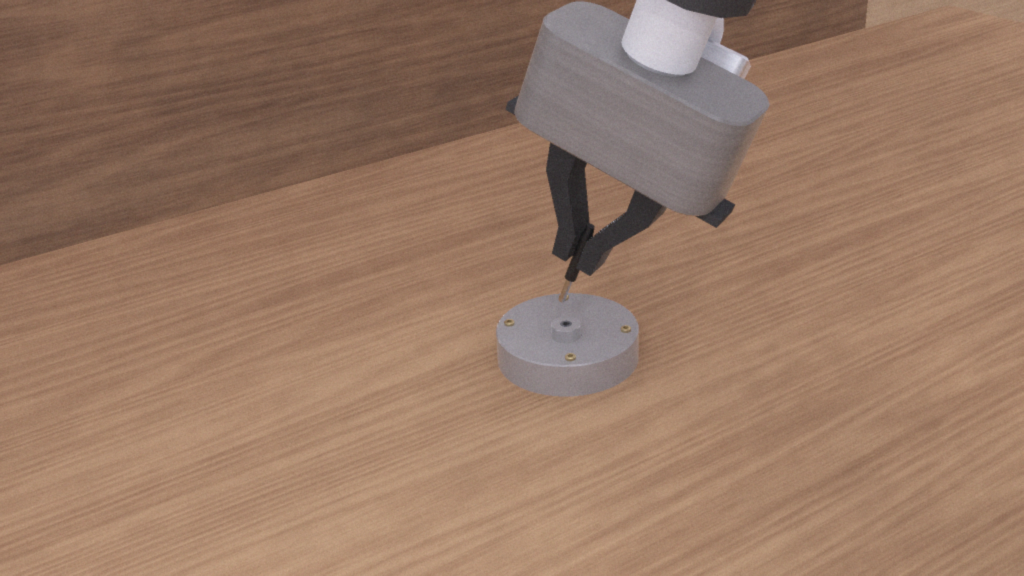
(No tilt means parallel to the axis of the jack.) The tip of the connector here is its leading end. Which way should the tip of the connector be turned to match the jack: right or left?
Right
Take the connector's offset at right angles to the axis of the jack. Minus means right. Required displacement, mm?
-2.4 mm
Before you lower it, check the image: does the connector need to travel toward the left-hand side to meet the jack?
No
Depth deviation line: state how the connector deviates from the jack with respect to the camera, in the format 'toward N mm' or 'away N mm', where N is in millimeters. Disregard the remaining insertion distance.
toward 4.7 mm
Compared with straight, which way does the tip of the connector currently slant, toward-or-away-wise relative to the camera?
Away from the camera
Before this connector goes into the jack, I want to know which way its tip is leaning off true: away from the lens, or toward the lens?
Away from the lens
